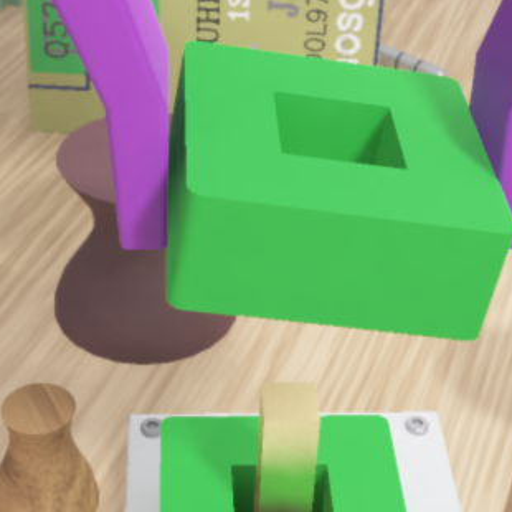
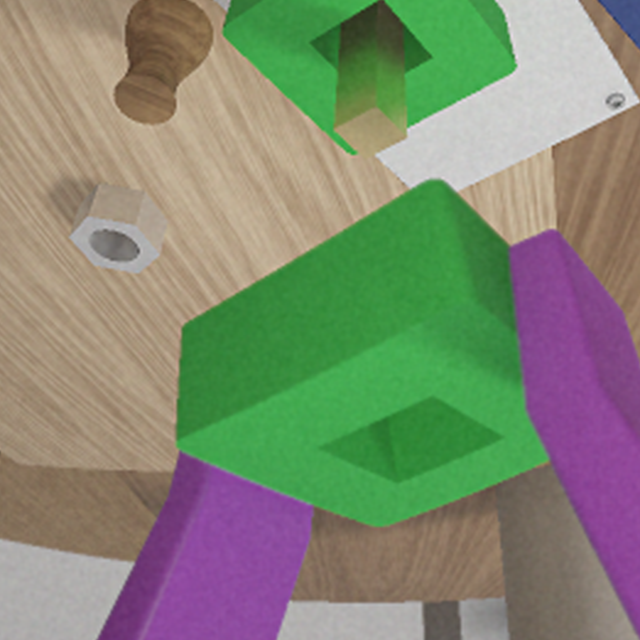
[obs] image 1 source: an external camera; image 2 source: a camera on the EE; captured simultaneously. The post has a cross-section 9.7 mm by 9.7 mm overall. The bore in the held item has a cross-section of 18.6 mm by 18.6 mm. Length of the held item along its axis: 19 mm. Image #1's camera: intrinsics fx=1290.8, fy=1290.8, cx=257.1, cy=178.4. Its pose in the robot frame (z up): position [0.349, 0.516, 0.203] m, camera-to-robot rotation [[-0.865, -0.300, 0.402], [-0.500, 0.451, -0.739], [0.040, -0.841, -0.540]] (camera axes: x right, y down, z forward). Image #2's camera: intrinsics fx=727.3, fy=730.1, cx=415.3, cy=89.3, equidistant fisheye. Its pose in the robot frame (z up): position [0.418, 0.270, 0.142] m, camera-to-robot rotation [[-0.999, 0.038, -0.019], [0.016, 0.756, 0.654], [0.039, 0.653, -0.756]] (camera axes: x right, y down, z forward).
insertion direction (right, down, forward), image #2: [-0.04, -0.65, 0.76]

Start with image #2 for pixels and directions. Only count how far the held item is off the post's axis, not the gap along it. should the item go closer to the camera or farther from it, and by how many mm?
closer to the camera, 3.3 mm

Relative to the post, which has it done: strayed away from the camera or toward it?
away
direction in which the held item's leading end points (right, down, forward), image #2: [-0.15, -0.58, 0.80]
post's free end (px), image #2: [370, 133]

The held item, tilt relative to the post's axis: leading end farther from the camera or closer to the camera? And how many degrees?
farther, 5 degrees
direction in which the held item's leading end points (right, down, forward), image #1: [-0.18, 0.84, 0.52]
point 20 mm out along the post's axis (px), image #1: [296, 312]
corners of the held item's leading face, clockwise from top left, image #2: [175, 327], [436, 170], [589, 323], [366, 432]

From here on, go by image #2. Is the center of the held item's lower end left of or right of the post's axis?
right

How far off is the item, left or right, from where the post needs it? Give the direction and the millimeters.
3.5 mm right
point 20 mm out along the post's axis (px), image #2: [370, 219]
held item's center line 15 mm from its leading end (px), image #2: [408, 417]

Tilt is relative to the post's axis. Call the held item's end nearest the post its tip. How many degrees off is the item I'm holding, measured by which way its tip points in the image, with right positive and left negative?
-6°

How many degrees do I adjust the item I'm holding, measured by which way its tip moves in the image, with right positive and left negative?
6°
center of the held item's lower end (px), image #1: [311, 234]
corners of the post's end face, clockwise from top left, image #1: [260, 382], [314, 382], [319, 420], [264, 420]
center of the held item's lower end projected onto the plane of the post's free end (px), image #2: [390, 146]
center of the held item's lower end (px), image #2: [394, 331]
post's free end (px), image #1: [289, 401]
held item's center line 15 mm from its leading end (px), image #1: [331, 153]
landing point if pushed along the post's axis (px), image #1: [297, 419]

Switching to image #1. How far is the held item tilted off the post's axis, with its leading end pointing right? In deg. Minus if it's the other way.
-8
